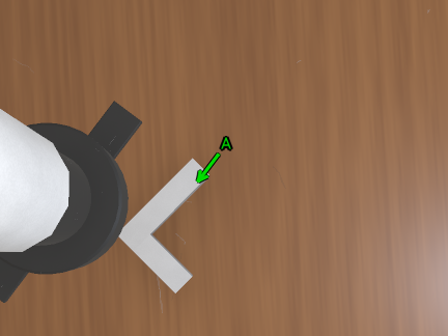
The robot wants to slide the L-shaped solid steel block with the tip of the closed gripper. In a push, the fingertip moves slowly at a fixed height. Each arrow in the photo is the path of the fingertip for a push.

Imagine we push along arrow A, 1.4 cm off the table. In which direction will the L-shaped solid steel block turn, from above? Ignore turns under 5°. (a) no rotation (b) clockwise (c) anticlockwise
a
